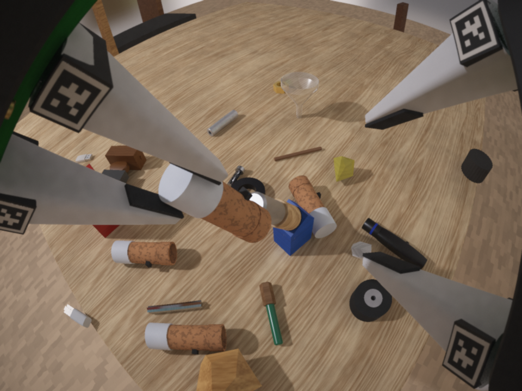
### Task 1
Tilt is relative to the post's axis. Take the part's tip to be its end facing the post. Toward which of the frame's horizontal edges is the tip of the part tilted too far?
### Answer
Toward the bottom edge

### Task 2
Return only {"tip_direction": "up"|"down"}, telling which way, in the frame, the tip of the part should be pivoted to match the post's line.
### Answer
{"tip_direction": "up"}

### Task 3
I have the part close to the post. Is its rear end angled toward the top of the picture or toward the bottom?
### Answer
Top

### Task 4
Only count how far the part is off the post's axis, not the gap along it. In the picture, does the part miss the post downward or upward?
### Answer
It misses downward in the picture.

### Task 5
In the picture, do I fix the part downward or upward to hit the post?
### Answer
Fix it upward in the picture.

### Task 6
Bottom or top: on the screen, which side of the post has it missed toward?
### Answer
bottom

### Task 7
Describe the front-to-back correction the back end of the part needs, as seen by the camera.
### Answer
Leaning toward the camera

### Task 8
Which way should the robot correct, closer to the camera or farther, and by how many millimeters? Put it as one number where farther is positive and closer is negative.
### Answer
+9.9 mm

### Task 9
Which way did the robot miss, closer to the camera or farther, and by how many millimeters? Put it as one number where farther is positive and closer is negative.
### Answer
-9.9 mm

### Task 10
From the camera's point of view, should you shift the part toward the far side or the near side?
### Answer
The far side
